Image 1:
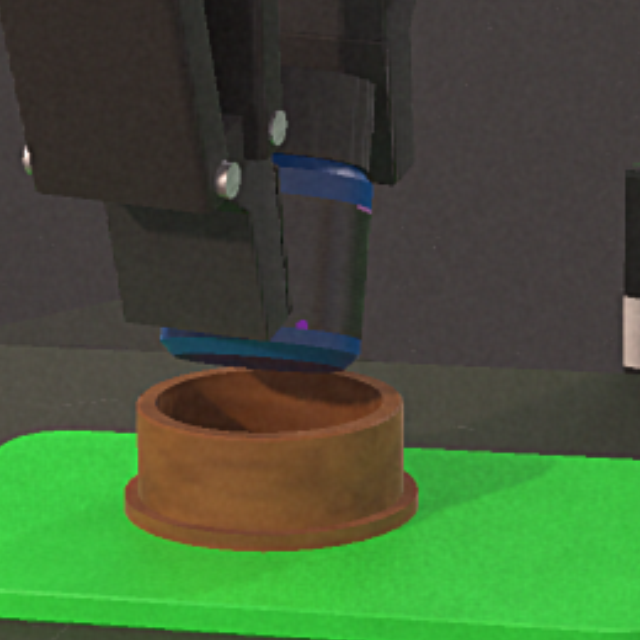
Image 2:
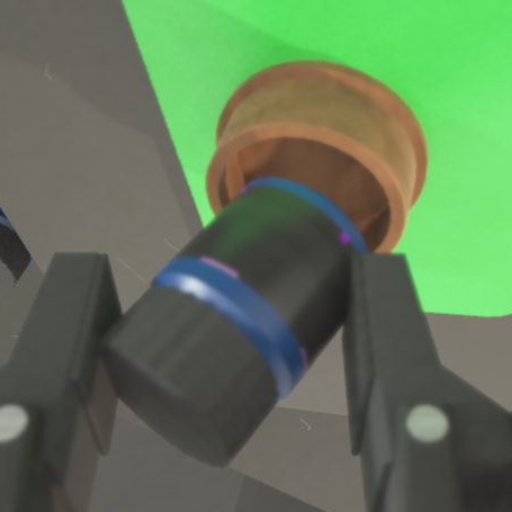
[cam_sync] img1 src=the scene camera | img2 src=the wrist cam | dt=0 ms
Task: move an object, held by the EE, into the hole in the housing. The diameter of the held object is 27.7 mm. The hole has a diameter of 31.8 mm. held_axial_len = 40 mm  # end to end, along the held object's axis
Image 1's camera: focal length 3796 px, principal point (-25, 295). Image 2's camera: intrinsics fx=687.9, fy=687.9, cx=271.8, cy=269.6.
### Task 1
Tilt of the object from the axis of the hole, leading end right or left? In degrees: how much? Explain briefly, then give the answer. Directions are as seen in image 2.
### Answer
Leading end at (309, 235)
30 mm back along its center line: (201, 359)
If it were straight, that would be at (264, 379)
The difference has a component of 67.6 px left
At about 6.67 px/mm, that's 67.6 / 6.67 = 10.1 mm
Its tail end leans asin(10.1 / 30) = 20° that way, so its leading end points right
Answer: right, 20 degrees
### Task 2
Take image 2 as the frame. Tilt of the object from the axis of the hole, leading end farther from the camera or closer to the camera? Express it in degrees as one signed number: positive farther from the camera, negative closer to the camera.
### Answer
-7
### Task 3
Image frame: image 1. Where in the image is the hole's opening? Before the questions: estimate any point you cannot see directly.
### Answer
(268, 400)
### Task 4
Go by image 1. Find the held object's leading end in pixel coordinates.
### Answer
(258, 363)
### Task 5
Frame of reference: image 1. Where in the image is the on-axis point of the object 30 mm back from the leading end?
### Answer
(275, 149)
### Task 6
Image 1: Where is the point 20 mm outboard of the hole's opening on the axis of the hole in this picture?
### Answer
(266, 261)
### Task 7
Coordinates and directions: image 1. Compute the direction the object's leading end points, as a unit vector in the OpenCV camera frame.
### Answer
[-0.09, 0.99, -0.09]
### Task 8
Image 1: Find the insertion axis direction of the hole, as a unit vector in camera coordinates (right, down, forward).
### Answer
[0.04, 0.97, 0.25]
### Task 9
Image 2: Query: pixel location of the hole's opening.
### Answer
(302, 208)
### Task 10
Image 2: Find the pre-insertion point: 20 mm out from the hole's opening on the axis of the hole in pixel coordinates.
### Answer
(274, 292)
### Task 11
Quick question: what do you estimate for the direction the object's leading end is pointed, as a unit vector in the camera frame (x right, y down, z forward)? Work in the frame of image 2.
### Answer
[0.58, -0.65, 0.49]
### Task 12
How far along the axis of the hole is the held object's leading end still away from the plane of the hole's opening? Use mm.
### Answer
6.0 mm
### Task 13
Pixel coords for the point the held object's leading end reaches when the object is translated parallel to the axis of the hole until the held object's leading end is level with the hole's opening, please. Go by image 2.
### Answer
(316, 212)
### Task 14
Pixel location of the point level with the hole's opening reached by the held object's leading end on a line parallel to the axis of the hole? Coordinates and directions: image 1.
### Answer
(259, 404)
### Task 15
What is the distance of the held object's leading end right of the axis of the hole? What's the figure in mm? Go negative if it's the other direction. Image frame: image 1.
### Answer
-1.4
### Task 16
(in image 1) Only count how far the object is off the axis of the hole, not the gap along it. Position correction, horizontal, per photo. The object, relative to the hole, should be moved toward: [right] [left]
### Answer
Right
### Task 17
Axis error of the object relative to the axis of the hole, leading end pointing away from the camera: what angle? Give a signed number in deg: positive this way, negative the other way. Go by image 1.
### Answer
-20
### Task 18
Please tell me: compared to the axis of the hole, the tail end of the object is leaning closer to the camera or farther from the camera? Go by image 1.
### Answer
farther
